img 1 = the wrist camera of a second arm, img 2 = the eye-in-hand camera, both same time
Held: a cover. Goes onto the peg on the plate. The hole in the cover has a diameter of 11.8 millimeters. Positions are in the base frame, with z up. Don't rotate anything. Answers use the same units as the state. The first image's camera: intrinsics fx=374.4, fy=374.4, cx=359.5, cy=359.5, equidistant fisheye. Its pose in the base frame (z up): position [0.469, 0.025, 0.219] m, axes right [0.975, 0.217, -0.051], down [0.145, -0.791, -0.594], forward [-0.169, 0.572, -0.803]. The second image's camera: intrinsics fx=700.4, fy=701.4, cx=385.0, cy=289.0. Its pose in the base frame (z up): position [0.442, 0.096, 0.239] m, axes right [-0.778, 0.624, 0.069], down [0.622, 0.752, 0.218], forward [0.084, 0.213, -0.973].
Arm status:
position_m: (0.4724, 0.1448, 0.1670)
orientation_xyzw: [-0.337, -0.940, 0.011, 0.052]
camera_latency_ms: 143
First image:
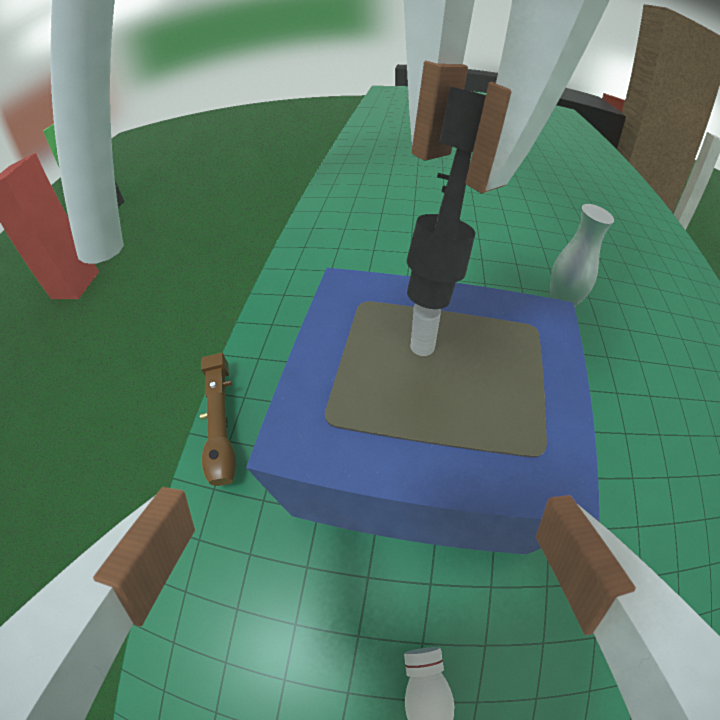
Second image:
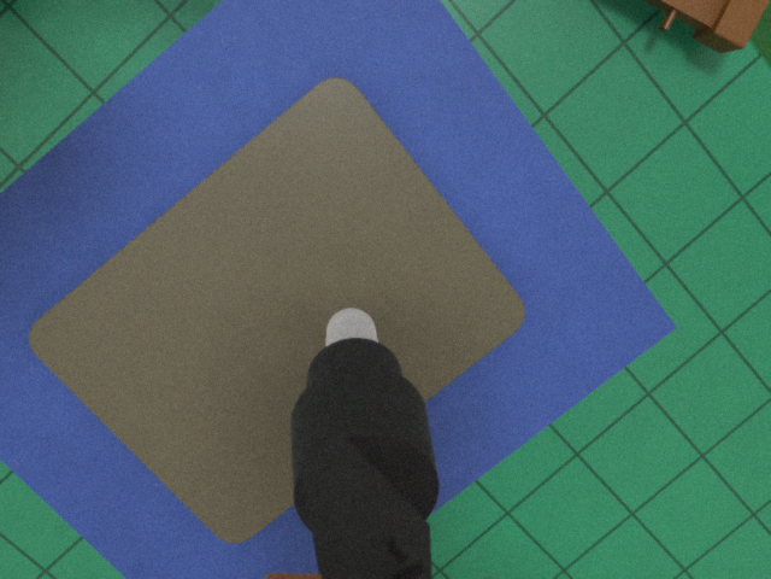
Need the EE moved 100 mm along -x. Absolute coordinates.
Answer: (0.3724, 0.1448, 0.1670)
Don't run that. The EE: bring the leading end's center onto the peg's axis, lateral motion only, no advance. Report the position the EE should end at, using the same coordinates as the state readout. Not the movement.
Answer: (0.4725, 0.1450, 0.1670)
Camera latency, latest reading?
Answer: 143 ms
